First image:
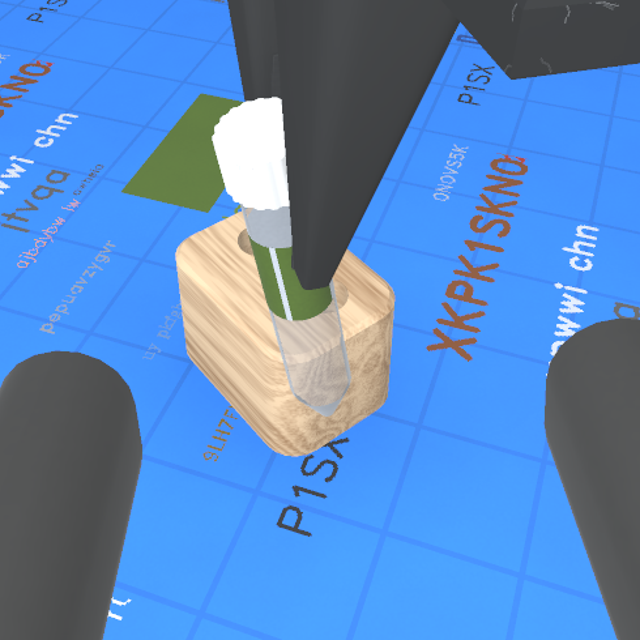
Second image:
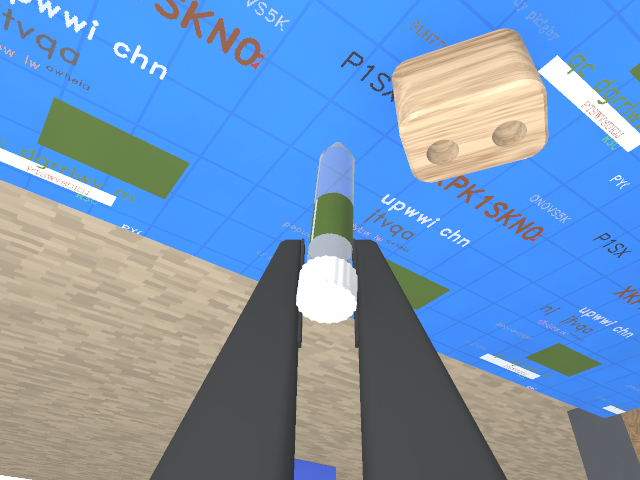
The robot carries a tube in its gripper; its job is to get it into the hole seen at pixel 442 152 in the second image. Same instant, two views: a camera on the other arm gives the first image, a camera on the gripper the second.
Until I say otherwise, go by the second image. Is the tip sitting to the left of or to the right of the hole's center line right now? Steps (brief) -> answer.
Tip at (338, 145), hole at (442, 152)
Gap along the axis ≈ 10.5 mm
Pushed straight in, it lands at (337, 127)
Its miss has a component of 101.0 px to the left
Scale that way ≈ 2.67 px/mm
Offset = 101.0 / 2.67 = 37.8 mm
So: left
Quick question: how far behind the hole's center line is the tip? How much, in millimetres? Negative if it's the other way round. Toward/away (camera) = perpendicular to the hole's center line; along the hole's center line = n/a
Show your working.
The second image: tip at (338, 145), hole at (442, 152)
The first image: tip at (327, 409), hole at (322, 294)
Let g be the gap along the axis, d the offset away from the second image's camera, and s the offset to the right in the second image
s ≈ -37.8 mm
In the second image it looks -11.4 mm out along the axis: 0.67 g + 0.73 d + 0.1 s = -11.4
In the first image it looks 1.2 mm across the axis (right is positive): 0.87 d - 0.49 s = 1.2
Solving: g = 10.3 mm, d = -19.9 mm
So: -19.9
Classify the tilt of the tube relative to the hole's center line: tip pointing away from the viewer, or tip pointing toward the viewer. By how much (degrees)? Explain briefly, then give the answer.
If it were straight, the tube would be seen about 40° from end-on
It's seen about 30° from end-on
Its rear end leans 40 - 30 = 10° toward the viewer, so its tip points away from the viewer
So: away, 10 degrees
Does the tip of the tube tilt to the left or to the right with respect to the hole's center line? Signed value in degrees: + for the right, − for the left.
1
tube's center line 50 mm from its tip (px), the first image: (288, 242)
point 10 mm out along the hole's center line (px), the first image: (322, 264)
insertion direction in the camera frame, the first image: [0.00, 0.79, 0.61]
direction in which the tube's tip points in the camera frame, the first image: [0.14, 0.72, 0.68]
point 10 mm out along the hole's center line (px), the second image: (446, 170)
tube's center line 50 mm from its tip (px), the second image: (331, 237)
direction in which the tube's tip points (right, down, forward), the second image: [0.05, -0.67, 0.74]
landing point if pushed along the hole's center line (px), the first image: (326, 442)
